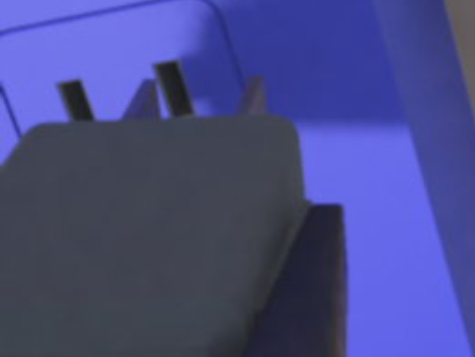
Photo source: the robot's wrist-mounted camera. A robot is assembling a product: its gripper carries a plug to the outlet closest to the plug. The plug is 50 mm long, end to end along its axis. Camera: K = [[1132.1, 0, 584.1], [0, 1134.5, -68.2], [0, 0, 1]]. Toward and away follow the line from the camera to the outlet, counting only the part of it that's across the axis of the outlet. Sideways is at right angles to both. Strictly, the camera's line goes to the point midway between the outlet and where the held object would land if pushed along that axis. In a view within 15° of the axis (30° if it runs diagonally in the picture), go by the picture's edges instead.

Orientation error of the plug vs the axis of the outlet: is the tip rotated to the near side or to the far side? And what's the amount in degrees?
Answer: Near side, 1 deg
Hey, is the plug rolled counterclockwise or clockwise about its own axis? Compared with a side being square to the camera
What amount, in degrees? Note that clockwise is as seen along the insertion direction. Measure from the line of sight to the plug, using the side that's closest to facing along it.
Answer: Counterclockwise, 27 deg
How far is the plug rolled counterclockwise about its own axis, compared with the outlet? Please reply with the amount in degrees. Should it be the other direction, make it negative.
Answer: -12
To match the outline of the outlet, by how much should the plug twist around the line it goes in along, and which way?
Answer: Anticlockwise, 12°.
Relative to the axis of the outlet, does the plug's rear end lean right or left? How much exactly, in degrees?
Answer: Right, 7 deg
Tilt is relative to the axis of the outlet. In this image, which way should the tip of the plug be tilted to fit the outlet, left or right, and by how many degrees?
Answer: Right, 7 degrees
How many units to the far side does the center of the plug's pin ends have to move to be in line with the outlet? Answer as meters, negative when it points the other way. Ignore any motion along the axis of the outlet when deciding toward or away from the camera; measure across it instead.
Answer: 0.0093
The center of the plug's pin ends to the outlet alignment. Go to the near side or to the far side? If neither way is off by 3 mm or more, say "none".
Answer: Far side
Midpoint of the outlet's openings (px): x=126, y=100
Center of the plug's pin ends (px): x=206, y=98
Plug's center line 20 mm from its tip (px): x=163, y=192
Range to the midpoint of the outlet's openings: 15.7 cm
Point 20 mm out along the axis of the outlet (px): x=55, y=177
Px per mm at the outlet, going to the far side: 7.1
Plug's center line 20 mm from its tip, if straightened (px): x=146, y=178
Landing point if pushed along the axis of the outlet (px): x=217, y=84
